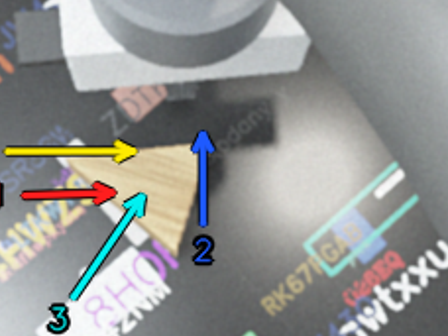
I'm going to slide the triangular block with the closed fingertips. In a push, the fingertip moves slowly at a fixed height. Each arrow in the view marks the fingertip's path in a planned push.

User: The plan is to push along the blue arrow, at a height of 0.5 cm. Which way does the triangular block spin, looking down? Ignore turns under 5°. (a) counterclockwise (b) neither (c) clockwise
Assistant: a
